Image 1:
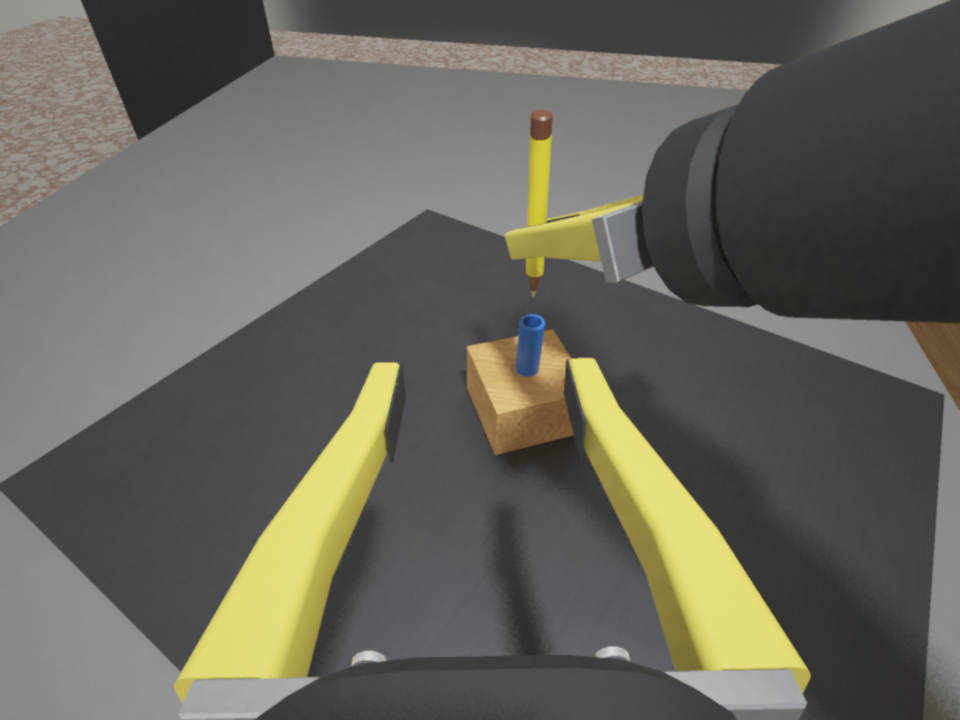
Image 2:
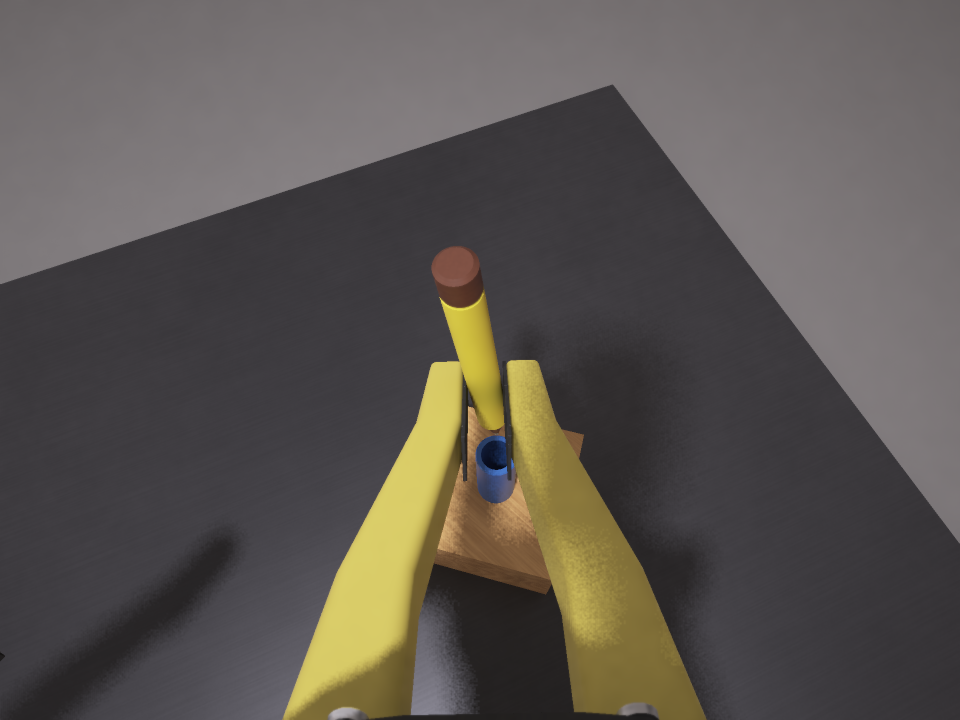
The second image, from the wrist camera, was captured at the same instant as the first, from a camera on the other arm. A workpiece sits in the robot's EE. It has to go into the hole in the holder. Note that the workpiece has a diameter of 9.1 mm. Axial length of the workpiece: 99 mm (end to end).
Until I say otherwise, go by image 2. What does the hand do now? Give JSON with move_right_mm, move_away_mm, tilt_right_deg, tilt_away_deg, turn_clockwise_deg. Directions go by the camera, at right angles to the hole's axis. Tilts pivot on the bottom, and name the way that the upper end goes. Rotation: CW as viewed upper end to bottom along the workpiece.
{"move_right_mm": 0.1, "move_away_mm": -1.2, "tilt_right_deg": 5, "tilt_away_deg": 2, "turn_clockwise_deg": 0}
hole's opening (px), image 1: [532, 321]
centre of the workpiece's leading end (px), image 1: [533, 296]
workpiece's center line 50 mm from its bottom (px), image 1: [537, 216]
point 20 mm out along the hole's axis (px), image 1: [535, 293]
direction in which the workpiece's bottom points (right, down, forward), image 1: [0.04, 0.67, 0.74]
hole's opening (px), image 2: [496, 454]
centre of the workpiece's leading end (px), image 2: [496, 433]
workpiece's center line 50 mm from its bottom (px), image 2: [481, 370]
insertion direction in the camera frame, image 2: [0.02, 0.45, 0.89]
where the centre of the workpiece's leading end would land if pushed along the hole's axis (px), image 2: [496, 451]
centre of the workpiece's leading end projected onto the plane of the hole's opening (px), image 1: [530, 320]
